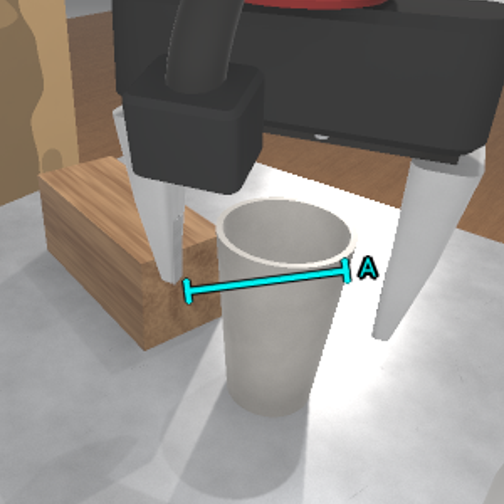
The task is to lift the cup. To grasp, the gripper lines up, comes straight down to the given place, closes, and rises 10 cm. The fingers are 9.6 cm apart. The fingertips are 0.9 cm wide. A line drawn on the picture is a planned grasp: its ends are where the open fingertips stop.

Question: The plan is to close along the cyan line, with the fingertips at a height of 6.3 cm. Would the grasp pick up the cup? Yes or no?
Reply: Yes
